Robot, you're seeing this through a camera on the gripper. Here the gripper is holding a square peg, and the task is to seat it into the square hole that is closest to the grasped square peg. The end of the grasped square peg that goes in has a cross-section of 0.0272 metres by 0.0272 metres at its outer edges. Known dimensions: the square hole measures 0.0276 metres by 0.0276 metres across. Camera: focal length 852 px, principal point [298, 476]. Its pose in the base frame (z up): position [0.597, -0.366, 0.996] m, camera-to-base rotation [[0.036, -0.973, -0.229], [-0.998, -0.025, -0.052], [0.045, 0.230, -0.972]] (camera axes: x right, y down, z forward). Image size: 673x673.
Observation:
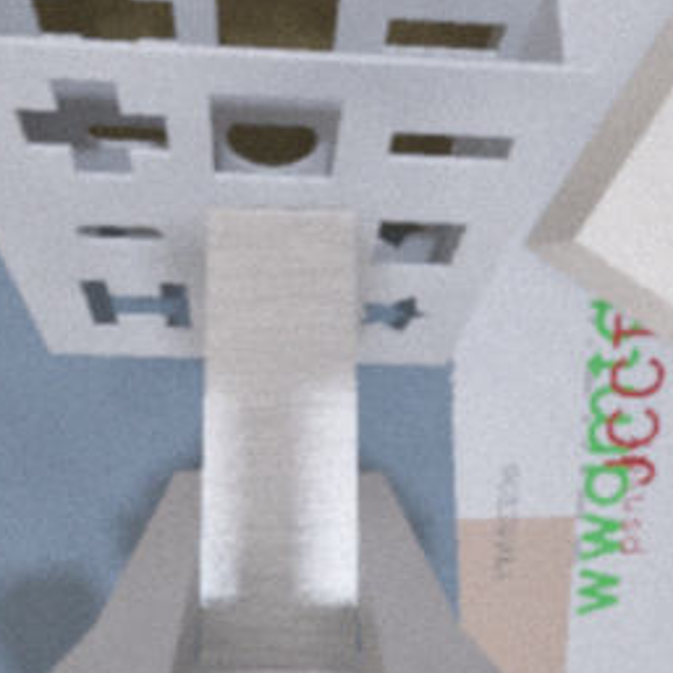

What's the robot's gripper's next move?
Swing the square peg's rear end 10° towards the camera, pivoting on its tip. Move the square peg 1.8 mm left and 6.2 mm away from the camera. Then guide it straight in.
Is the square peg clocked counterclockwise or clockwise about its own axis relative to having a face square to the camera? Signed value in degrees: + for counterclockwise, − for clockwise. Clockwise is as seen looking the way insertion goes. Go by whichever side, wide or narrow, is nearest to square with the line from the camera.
0
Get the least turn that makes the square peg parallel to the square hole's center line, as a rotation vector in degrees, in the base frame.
[0, 10, -1]
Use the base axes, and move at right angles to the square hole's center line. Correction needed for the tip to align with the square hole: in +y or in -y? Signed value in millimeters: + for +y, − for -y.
+1.7
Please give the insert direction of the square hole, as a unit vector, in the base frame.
[0.86, 0.00, -0.51]
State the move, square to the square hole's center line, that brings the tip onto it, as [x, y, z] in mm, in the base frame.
[-3.2, 1.7, -5.4]
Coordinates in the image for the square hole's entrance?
[274, 141]
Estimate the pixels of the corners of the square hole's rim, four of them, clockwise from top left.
[208, 92], [344, 99], [331, 183], [213, 178]
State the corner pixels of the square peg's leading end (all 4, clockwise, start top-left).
[213, 205], [349, 207], [340, 258], [222, 257]
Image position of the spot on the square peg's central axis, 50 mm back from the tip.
[279, 479]
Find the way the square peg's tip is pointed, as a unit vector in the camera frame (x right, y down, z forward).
[0.00, -0.99, 0.13]
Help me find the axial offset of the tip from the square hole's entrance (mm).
27.2 mm
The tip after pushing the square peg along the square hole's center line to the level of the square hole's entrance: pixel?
[283, 122]
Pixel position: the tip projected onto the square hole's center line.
[272, 250]
